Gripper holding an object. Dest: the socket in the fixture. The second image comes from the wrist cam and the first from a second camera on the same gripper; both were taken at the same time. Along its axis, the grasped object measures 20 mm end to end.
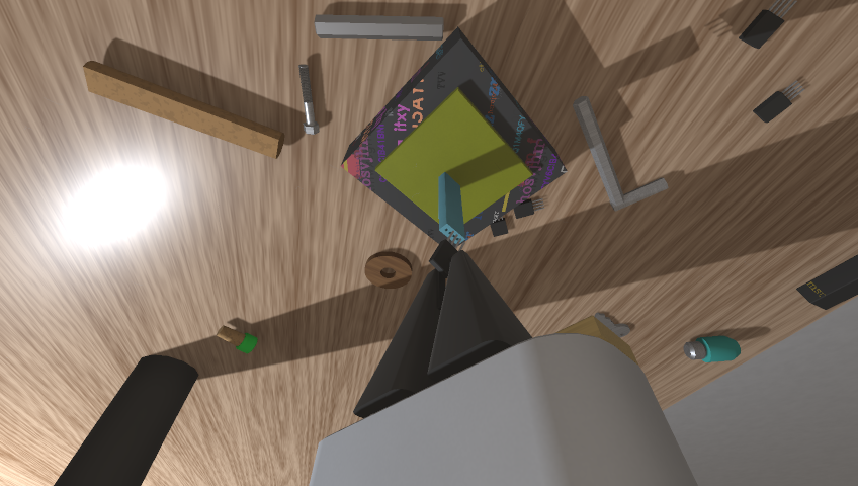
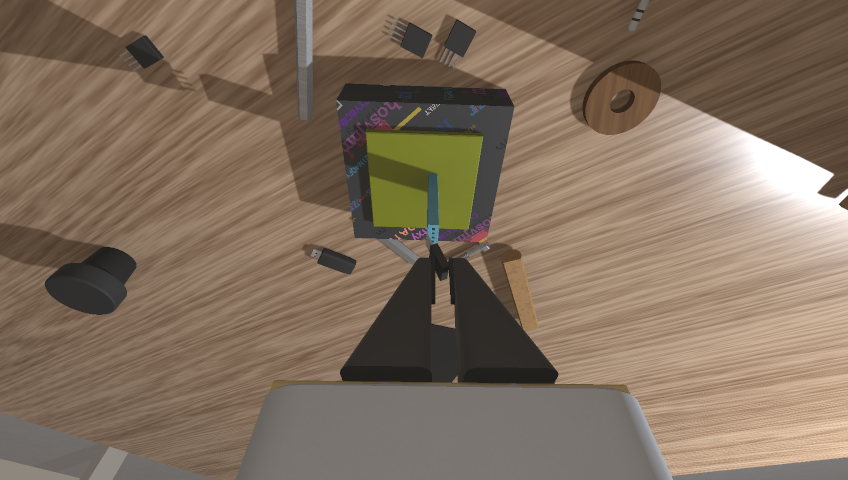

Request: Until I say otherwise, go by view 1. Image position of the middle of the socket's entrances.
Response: [452, 234]

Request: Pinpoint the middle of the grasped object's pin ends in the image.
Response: [458, 236]

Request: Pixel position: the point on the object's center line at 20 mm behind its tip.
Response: [439, 269]

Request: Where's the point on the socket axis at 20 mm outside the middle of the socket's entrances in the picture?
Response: [454, 265]

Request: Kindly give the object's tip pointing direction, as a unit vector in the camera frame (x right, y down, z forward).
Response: [0.45, -0.70, 0.55]

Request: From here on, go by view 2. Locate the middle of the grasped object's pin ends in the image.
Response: [426, 238]

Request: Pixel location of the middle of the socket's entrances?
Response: [432, 235]

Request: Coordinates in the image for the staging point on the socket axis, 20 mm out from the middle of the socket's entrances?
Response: [433, 265]

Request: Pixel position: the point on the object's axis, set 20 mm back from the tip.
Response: [444, 273]

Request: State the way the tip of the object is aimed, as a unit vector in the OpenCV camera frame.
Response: [-0.39, -0.76, 0.52]

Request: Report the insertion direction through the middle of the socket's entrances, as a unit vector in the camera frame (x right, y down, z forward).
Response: [0.02, -0.67, 0.74]

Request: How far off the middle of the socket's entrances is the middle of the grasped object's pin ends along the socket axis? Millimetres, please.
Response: 3.5 mm

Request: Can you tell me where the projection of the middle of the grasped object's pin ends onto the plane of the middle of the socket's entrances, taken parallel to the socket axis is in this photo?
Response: [426, 233]

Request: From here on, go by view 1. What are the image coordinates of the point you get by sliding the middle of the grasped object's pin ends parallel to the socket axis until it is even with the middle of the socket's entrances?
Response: [458, 231]

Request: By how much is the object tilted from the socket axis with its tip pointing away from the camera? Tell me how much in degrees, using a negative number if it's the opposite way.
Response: -7

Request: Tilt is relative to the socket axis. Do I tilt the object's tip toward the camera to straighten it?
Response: No.

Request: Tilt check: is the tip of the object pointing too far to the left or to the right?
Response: right
